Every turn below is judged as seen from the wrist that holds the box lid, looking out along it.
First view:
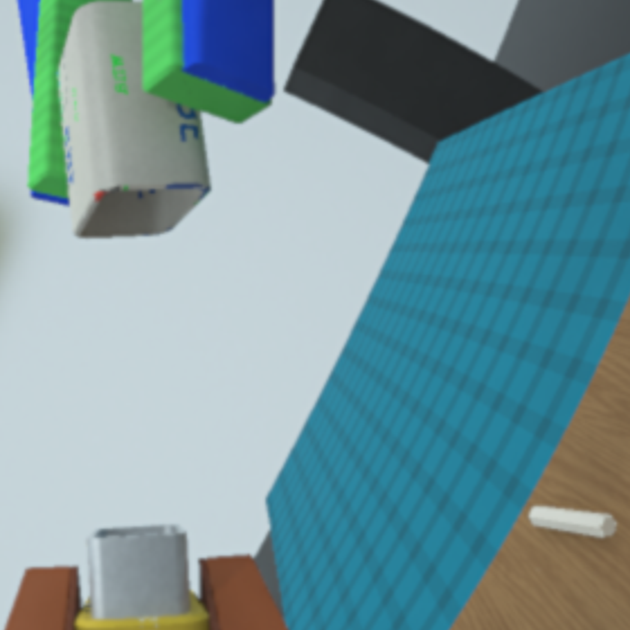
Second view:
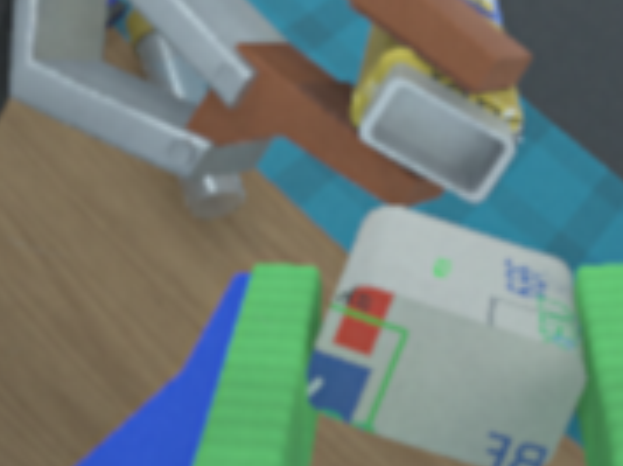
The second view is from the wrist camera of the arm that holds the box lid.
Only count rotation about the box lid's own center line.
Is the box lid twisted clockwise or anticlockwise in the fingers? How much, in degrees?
Clockwise, 20 degrees
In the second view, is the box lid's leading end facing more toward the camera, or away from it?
Away
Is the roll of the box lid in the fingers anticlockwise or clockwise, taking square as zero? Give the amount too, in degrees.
Clockwise, 20 degrees
